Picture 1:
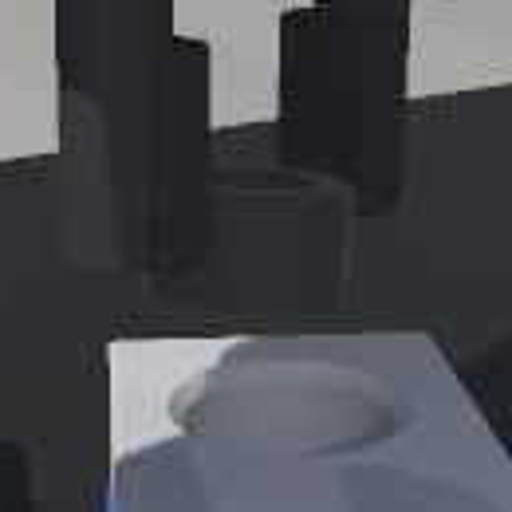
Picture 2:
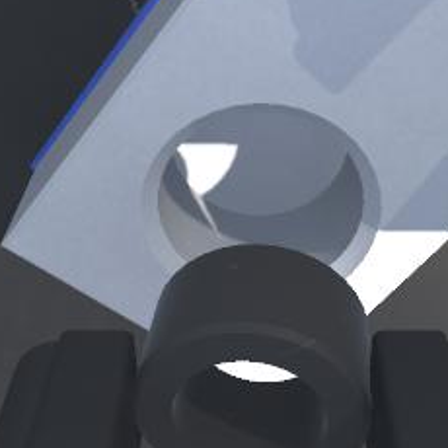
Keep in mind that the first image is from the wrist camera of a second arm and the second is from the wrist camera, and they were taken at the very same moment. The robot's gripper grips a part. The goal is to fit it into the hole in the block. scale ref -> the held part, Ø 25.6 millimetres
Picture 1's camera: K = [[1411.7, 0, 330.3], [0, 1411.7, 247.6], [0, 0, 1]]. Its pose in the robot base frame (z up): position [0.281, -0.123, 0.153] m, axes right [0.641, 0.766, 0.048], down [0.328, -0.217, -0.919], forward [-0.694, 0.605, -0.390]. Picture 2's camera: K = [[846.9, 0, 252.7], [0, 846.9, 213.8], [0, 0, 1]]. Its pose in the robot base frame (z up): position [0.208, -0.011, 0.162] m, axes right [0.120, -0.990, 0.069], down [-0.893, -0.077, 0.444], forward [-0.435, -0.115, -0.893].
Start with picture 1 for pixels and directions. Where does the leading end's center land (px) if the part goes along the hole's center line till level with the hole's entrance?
[244, 385]
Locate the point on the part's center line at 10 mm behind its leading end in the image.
[250, 210]
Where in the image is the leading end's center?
[245, 288]
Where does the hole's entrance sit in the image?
[290, 404]
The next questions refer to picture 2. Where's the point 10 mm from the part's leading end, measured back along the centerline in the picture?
[252, 391]
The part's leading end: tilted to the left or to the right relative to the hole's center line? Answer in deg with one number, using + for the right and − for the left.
+5
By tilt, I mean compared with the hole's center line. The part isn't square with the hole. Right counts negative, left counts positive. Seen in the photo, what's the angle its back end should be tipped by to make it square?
-5°
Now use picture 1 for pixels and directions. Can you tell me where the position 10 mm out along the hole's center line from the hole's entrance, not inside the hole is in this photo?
[292, 329]
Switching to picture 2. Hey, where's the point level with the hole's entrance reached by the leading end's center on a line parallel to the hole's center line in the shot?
[260, 267]
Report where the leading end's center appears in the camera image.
[260, 331]
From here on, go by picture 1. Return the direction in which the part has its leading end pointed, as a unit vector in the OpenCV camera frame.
[-0.07, 0.98, 0.20]
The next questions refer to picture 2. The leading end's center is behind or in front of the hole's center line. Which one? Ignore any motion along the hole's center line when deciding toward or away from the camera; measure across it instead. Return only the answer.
behind
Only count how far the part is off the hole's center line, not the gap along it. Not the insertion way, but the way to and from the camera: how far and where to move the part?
8.4 mm closer to the camera
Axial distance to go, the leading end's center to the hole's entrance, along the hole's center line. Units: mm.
13.2 mm
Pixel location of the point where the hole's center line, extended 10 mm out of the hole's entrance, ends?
[261, 258]
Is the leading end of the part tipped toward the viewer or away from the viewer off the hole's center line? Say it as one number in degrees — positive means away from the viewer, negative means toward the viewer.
-2
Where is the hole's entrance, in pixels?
[260, 213]
